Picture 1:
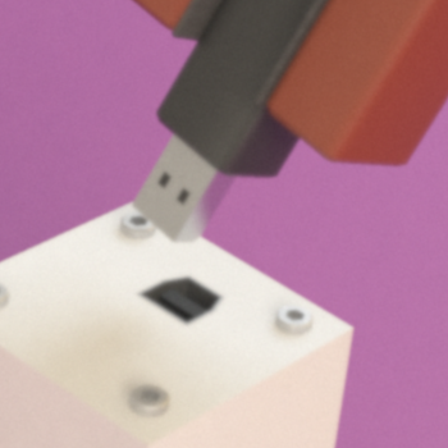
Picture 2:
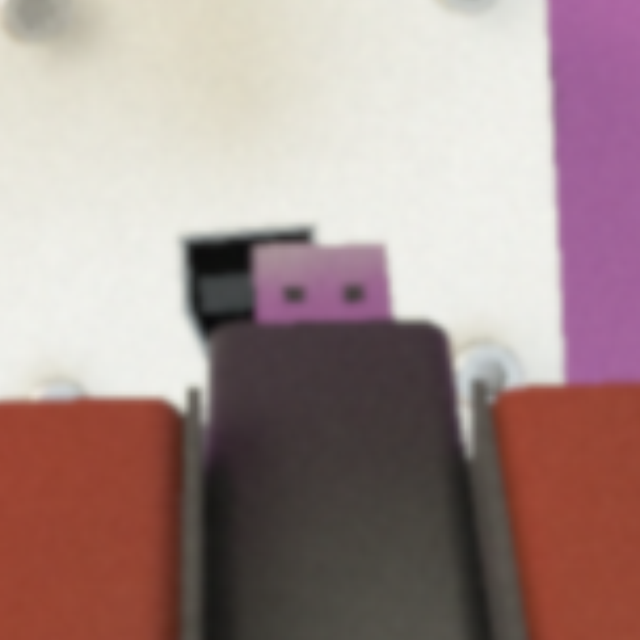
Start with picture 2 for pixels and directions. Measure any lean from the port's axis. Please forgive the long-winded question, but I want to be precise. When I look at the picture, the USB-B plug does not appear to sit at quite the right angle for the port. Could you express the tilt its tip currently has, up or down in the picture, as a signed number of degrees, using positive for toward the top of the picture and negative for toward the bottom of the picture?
+24.2°
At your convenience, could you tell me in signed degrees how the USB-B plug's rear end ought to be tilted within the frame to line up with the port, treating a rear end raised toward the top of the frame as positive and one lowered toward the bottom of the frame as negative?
+24.2°
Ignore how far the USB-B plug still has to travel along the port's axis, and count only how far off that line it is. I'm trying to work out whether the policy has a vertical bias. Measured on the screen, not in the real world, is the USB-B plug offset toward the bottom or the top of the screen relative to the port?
Top
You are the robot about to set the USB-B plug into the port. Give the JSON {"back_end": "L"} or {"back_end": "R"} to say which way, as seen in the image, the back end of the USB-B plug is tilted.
{"back_end": "L"}
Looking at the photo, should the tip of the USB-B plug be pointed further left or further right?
It should be pointed further left.
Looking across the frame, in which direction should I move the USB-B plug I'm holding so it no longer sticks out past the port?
To the left.
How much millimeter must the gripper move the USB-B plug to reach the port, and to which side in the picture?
2.3 mm to the left
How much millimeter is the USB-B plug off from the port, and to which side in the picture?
2.3 mm to the right
